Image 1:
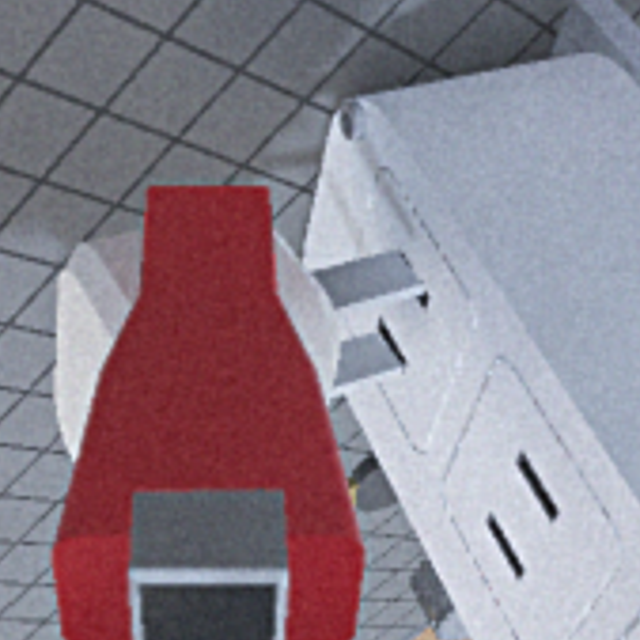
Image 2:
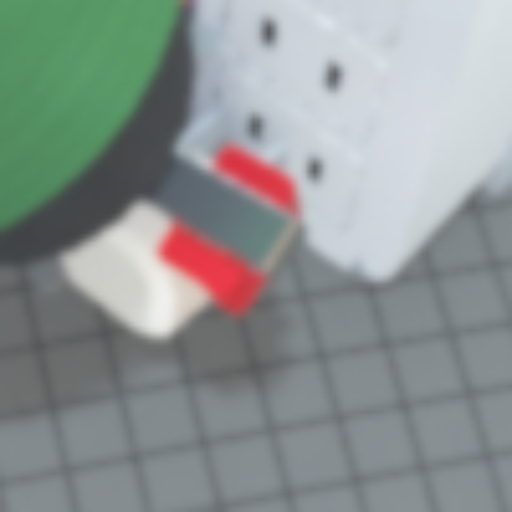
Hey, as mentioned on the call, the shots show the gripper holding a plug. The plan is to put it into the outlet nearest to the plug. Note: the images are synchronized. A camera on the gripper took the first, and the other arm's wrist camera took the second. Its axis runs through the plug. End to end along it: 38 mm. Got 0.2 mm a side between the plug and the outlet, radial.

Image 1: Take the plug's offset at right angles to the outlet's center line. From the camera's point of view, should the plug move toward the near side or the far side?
Toward the far side.
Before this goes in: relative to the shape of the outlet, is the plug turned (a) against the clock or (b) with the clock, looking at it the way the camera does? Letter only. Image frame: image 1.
a
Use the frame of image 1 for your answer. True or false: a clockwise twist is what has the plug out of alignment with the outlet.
False
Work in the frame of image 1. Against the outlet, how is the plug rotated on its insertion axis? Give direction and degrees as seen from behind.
Anticlockwise 9°
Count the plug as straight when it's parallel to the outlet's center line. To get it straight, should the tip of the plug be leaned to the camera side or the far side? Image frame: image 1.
Lean it 6° to the camera side.
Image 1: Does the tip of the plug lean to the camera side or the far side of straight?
It leans to the far side, by 6°.
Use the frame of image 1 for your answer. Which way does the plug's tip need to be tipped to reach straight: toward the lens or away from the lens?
Toward the lens, by 6°.
